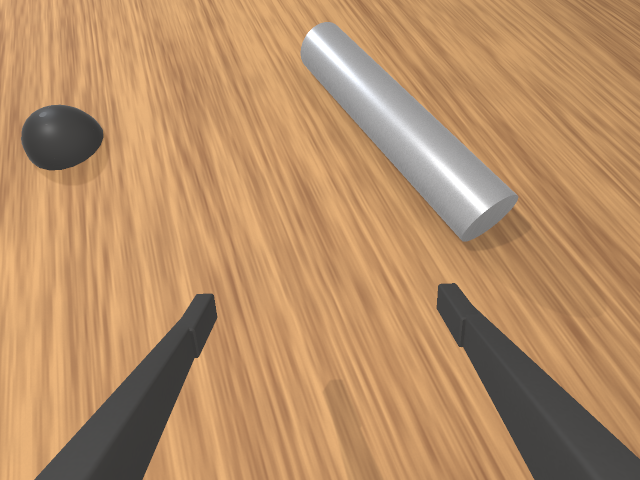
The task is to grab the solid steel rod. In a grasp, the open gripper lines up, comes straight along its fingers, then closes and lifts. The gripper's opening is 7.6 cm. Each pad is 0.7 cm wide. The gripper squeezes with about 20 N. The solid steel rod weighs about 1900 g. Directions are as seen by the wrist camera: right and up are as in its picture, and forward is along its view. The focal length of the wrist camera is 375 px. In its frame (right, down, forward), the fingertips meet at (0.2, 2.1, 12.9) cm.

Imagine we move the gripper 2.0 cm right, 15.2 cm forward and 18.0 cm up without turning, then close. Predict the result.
The fingers miss it, and close on air.

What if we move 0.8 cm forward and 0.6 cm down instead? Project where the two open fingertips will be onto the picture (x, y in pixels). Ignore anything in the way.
(221, 318) and (430, 309)

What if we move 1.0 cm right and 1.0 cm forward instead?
(249, 300) and (454, 292)

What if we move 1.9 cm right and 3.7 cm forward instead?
(281, 291) and (453, 284)

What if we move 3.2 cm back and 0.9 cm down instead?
(181, 364) and (476, 352)
